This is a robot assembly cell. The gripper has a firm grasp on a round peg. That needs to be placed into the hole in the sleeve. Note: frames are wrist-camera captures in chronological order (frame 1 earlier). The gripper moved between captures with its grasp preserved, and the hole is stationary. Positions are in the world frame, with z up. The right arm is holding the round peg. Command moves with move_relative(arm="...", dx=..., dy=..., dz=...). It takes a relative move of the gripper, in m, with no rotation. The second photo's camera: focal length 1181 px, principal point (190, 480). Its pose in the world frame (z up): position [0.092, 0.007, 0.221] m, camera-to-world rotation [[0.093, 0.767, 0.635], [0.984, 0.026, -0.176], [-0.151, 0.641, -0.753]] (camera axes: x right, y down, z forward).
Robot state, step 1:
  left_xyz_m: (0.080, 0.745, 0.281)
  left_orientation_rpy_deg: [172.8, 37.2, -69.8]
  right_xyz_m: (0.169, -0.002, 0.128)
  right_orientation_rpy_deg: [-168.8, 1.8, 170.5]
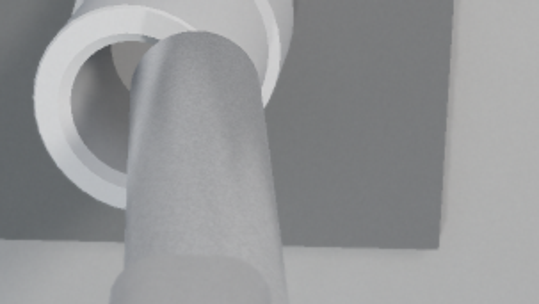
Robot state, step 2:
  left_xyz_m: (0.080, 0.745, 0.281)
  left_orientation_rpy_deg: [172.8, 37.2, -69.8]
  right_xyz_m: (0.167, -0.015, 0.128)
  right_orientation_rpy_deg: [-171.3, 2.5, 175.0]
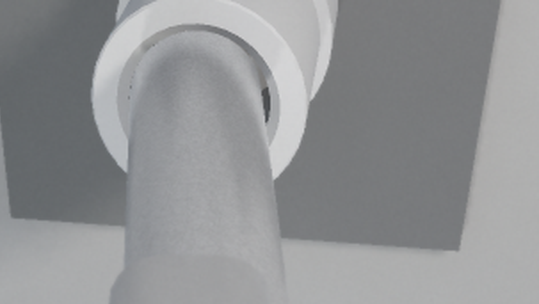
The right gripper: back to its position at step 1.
move_relative(arm="right", dx=0.002, dy=0.013, dz=0.000)
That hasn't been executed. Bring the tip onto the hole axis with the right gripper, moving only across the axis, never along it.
move_relative(arm="right", dx=0.003, dy=0.000, dz=0.000)
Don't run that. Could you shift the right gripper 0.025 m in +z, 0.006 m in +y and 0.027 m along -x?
move_relative(arm="right", dx=-0.027, dy=0.006, dz=0.025)
